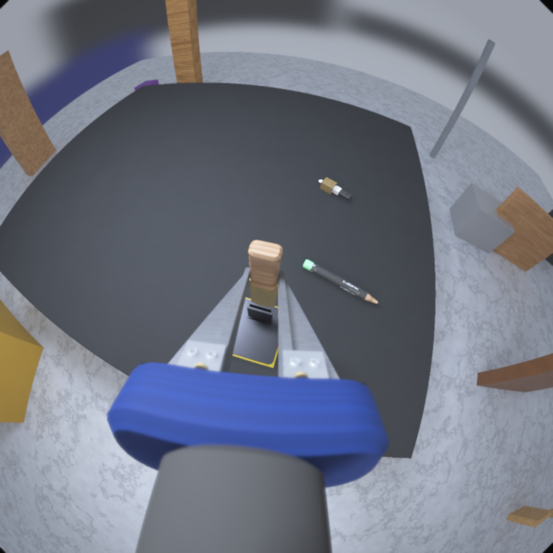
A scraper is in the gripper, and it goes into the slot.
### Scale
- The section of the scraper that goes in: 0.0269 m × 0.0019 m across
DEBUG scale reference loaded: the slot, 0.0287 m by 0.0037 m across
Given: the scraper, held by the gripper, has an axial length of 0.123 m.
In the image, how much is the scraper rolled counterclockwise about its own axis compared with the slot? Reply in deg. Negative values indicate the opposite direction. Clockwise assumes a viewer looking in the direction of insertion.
3
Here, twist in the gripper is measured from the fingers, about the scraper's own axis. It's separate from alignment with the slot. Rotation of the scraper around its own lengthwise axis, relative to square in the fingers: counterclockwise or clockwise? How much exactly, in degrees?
clockwise, 9 degrees
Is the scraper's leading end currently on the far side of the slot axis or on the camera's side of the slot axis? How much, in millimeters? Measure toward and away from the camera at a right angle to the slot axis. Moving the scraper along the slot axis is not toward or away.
camera's side, 5.3 mm
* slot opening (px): [260, 308]
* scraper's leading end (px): [263, 305]
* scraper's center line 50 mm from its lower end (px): [263, 289]
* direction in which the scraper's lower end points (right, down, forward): [-0.06, 0.42, 0.90]
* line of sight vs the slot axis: 18 degrees
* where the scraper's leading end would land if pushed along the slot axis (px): [262, 312]
